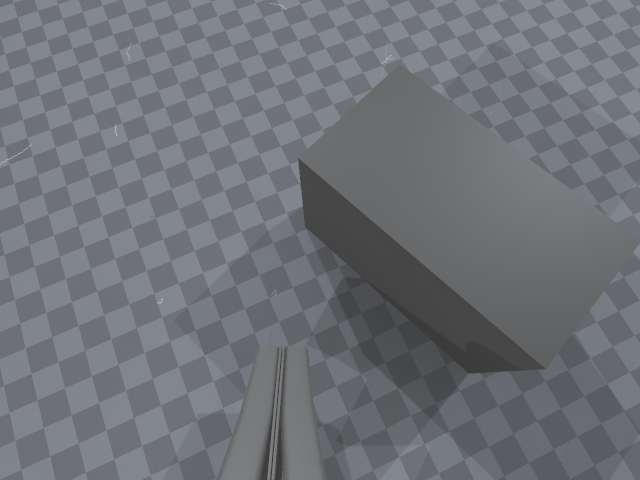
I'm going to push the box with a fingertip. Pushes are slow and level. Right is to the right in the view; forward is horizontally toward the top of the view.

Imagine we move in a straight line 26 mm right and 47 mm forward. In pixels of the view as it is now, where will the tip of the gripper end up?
(373, 205)

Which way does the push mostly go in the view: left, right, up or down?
up

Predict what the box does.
It slides, and turns clockwise by about 30° (seen from above).

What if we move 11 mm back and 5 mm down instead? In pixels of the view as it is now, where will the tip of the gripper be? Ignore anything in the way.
(284, 406)

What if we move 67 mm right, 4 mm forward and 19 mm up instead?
(568, 345)

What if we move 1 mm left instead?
(280, 363)

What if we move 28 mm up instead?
(272, 360)

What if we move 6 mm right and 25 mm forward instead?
(305, 274)

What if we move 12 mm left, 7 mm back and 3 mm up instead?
(235, 393)
